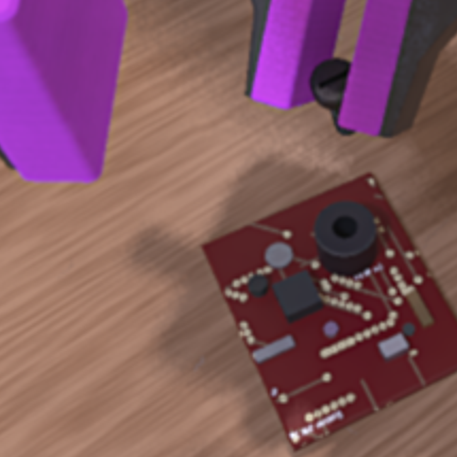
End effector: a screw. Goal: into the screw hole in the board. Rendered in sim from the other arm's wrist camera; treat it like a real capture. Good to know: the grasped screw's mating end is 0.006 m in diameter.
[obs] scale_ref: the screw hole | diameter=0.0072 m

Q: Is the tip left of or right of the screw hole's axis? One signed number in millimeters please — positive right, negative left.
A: 3.0
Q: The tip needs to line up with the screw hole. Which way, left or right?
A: left
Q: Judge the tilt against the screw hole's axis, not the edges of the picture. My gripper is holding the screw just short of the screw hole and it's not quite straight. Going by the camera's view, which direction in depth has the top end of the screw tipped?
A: Toward the camera
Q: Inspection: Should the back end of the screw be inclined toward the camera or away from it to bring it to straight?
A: The back end should be inclined 7° away from the camera.
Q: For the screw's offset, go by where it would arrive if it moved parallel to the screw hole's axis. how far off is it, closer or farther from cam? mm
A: farther, 5.7 mm
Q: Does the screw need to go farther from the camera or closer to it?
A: Closer to the camera, by 5.7 mm.
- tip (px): (347, 125)
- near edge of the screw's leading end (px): (348, 136)
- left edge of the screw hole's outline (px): (331, 228)
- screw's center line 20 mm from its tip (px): (336, 85)
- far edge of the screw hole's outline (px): (343, 215)
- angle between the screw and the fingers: 55°
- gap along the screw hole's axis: 40.0 mm
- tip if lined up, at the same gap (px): (336, 146)
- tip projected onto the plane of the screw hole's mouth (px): (354, 208)
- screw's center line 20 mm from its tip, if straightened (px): (342, 74)
